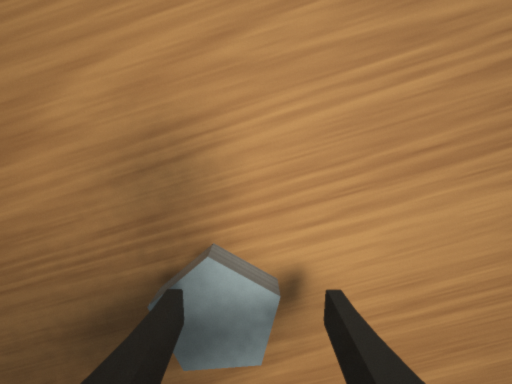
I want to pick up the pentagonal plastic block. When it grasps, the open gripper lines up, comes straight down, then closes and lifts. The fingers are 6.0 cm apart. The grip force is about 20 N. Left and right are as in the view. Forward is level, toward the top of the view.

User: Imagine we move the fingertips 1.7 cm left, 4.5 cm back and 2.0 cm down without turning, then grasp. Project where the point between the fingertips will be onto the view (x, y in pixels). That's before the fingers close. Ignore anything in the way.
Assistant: (222, 356)

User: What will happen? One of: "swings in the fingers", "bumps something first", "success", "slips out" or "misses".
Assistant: success

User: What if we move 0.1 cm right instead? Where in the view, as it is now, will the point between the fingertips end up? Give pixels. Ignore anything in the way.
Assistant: (255, 305)

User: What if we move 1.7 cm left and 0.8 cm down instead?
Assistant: (216, 294)
